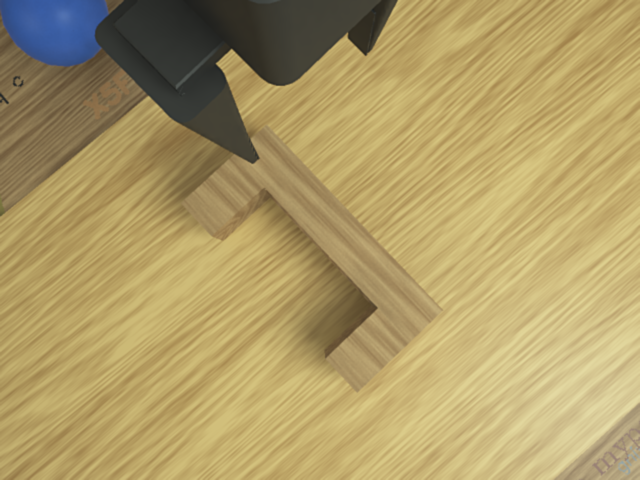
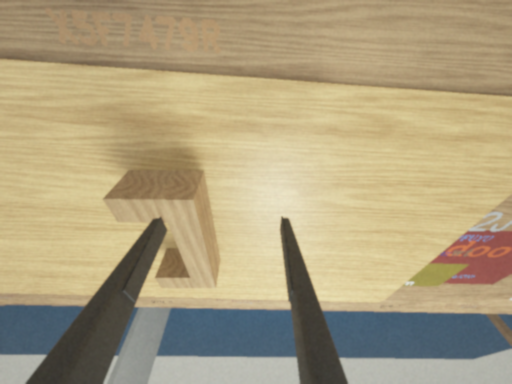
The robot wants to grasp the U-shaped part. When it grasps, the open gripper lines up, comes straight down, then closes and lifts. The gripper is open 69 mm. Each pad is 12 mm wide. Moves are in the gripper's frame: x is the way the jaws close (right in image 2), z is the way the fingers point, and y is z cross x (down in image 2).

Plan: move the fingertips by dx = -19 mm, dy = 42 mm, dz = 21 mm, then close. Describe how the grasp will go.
It's held firmly, and lifts cleanly.

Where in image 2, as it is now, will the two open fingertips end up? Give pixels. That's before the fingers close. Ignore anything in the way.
[166, 238] and [250, 238]

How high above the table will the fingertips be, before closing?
26 mm

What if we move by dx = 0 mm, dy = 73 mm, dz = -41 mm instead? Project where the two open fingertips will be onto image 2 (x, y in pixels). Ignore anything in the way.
[176, 341] and [278, 340]

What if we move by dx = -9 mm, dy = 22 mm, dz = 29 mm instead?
[175, 213] and [263, 212]

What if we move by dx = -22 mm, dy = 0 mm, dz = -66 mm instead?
[29, 372] and [234, 372]

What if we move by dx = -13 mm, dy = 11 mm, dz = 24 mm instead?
[162, 208] and [257, 207]

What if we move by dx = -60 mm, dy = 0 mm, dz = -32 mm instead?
[12, 276] and [159, 276]
